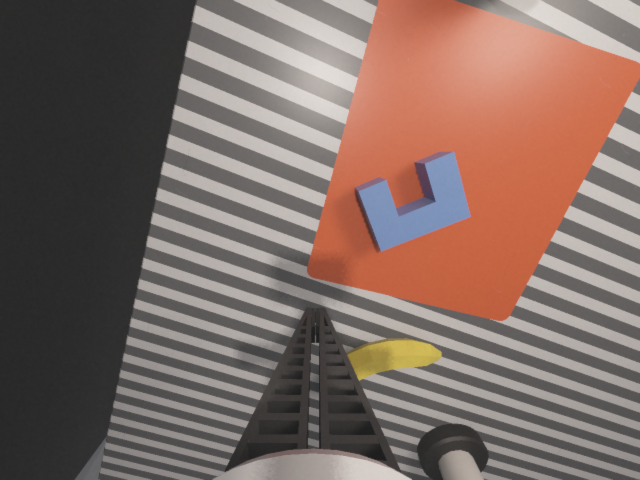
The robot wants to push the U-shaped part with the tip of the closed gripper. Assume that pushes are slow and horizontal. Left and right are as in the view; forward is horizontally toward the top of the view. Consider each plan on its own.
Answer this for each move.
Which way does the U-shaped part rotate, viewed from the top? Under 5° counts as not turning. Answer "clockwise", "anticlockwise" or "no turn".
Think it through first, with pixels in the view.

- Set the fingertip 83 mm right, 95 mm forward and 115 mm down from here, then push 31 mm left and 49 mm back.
Center of mass: (411, 205)
Path: (408, 150) to (370, 204)
Looking along the push, its line passes 35 mm right of the center of mass.
Pushing on the right turns it counterclockwise.
Answer: anticlockwise

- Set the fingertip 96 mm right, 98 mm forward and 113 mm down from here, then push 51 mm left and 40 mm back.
Center of mass: (411, 205)
Path: (423, 147) to (364, 192)
Looking along the push, its line passes 39 mm right of the center of mass.
Pushing on the right turns it counterclockwise.
Answer: anticlockwise

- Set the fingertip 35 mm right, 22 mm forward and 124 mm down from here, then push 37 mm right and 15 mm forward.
Center of mass: (411, 205)
Path: (350, 226) to (388, 211)
Looking along the push, its line passes 1 mm left of the center of mass.
That leaves almost no lever to turn it.
Answer: no turn

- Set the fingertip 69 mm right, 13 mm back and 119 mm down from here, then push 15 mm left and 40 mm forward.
Center of mass: (411, 205)
Path: (383, 260) to (370, 223)
Looking along the push, its line passes 42 mm left of the center of mass.
Pushing on the left turns it clockwise.
Answer: clockwise

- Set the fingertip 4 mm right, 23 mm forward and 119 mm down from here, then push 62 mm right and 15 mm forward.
Center of mass: (411, 205)
Path: (320, 227) to (383, 212)
Looking along the push, its line passes 1 mm right of the center of mass.
That leaves almost no lever to turn it.
Answer: no turn
